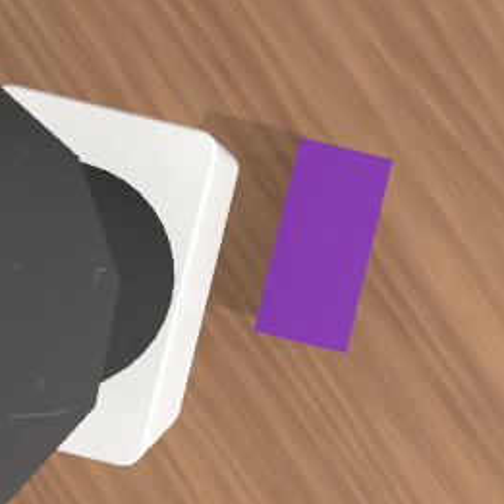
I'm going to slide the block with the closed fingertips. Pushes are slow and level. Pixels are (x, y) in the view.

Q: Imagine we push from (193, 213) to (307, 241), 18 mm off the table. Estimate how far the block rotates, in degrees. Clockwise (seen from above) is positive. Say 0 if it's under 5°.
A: 0
